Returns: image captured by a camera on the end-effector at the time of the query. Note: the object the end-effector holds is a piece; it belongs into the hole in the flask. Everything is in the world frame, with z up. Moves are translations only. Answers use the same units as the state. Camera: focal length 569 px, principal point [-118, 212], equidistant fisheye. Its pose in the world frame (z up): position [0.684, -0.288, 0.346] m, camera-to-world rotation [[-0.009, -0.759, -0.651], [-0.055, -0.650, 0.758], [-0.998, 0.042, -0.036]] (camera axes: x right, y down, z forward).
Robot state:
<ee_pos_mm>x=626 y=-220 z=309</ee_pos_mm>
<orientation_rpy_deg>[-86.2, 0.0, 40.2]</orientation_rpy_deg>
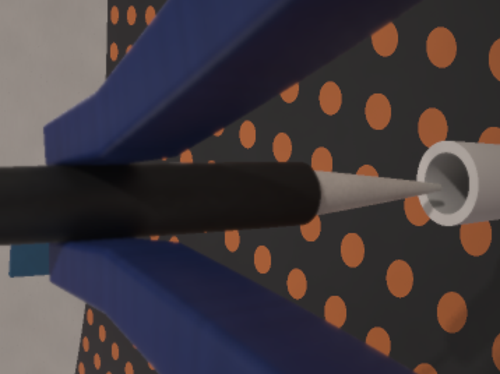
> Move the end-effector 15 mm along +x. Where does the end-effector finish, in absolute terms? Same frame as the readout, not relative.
x=641 y=-220 z=309
